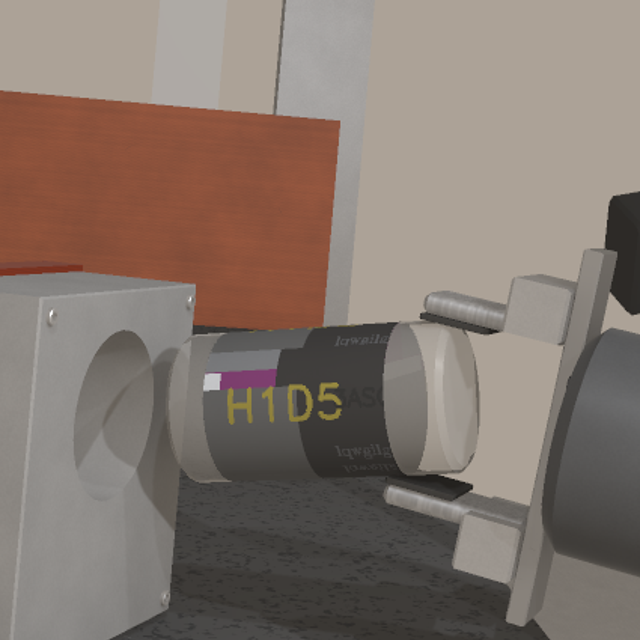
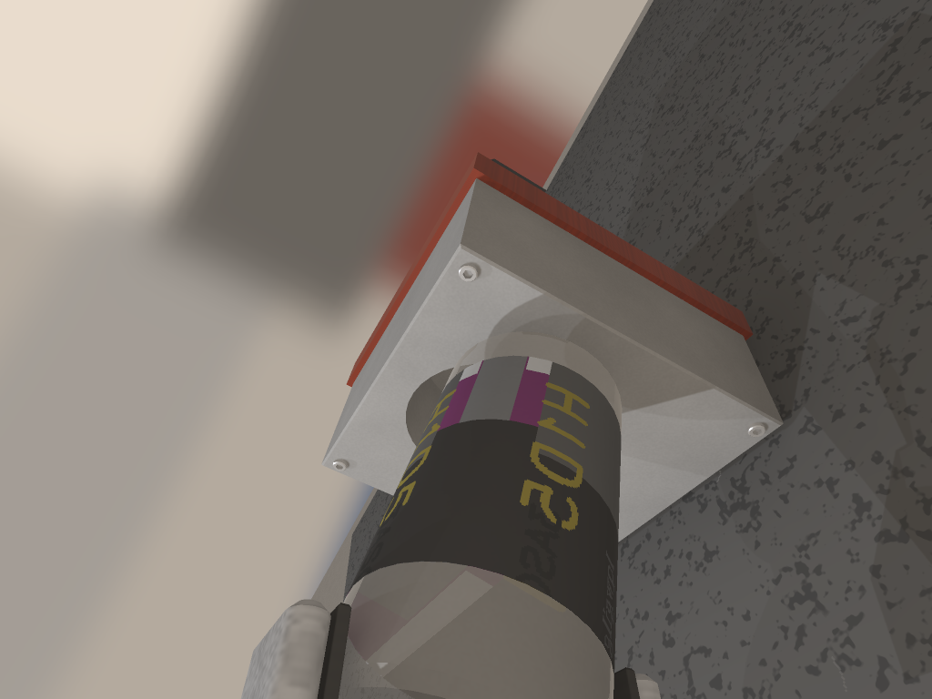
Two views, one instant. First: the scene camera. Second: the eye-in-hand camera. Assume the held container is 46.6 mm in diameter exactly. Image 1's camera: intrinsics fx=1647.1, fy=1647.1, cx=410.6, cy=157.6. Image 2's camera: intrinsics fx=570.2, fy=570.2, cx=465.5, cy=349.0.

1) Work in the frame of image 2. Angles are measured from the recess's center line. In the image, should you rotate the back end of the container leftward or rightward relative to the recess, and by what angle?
Rightward, 8°

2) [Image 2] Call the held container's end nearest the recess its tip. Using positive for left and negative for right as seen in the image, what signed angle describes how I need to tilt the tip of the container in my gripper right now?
8°

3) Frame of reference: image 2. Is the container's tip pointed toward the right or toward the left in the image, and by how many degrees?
Toward the right, 8°

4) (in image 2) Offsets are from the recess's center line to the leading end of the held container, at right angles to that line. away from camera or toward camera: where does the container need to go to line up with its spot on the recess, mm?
away from camera, 24.8 mm

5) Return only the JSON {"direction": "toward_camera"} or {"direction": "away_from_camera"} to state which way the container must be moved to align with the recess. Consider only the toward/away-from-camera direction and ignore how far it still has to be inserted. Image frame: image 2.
{"direction": "away_from_camera"}

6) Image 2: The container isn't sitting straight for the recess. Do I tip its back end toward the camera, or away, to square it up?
Away

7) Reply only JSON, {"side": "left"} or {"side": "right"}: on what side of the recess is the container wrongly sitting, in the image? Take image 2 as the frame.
{"side": "right"}

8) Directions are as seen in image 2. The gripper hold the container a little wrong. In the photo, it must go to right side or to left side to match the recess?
Left side

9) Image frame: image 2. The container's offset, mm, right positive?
12.9 mm
